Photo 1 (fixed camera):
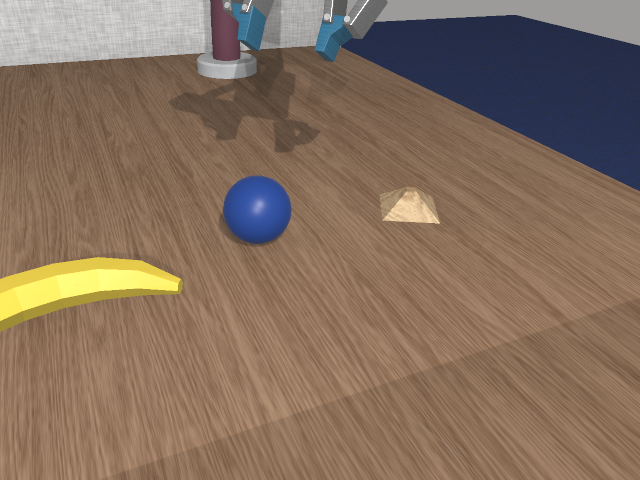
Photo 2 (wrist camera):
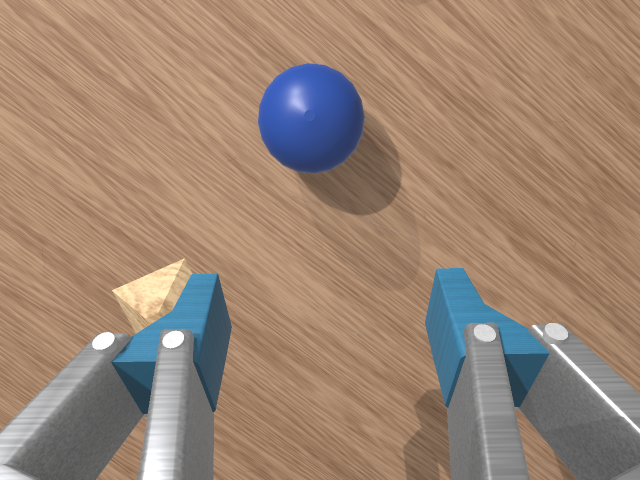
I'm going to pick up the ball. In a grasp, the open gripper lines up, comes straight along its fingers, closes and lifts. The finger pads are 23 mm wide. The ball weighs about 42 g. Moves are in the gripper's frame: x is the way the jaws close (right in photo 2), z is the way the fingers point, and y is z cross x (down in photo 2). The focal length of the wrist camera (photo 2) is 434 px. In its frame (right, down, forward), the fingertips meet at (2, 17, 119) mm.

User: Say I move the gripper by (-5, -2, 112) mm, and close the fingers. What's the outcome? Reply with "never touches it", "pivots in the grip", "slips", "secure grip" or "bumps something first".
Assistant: secure grip
